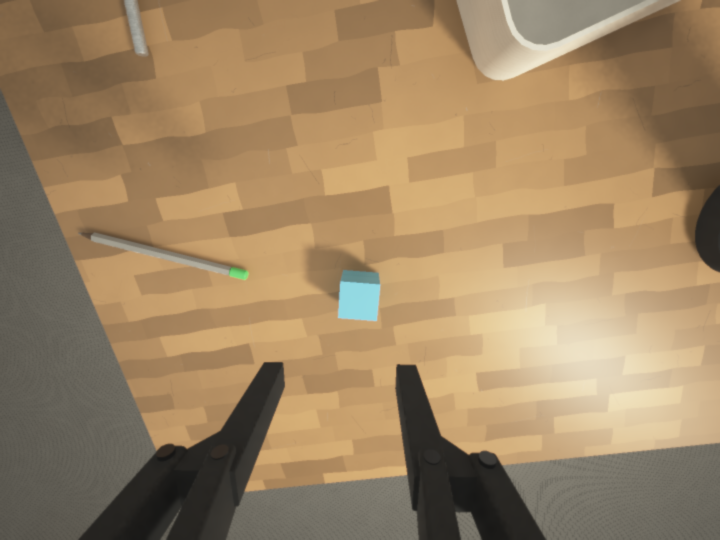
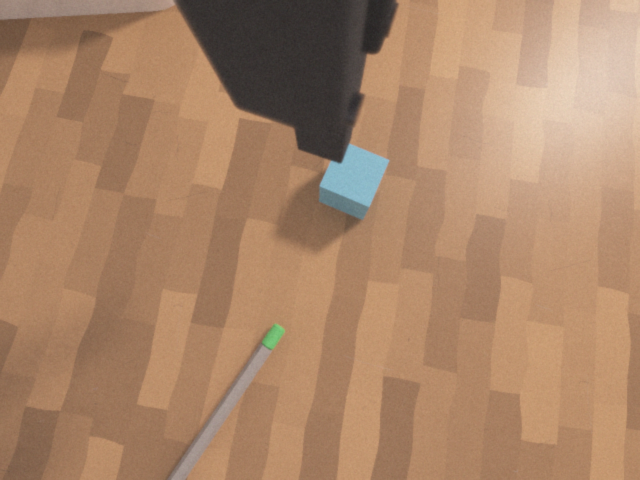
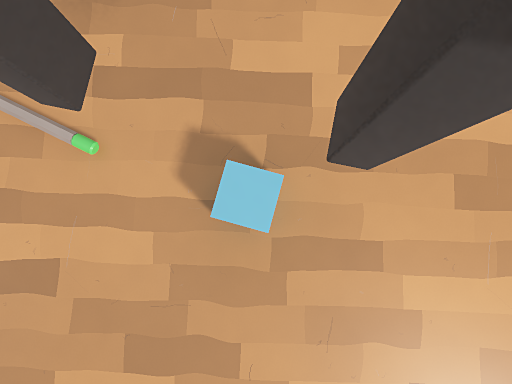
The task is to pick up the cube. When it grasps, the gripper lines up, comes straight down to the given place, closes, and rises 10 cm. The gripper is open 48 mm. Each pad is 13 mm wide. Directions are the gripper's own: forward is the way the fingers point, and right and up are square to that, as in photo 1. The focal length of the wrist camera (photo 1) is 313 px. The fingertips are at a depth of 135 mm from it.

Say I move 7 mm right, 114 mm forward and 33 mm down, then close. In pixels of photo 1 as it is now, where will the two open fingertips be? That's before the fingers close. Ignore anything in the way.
(330, 324) and (389, 325)

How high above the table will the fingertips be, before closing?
17 mm

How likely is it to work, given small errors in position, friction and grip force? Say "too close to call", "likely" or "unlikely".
unlikely

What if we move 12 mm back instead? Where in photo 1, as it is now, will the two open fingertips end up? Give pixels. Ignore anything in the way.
(276, 394) and (398, 396)

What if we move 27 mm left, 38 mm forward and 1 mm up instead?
(253, 329) and (340, 330)
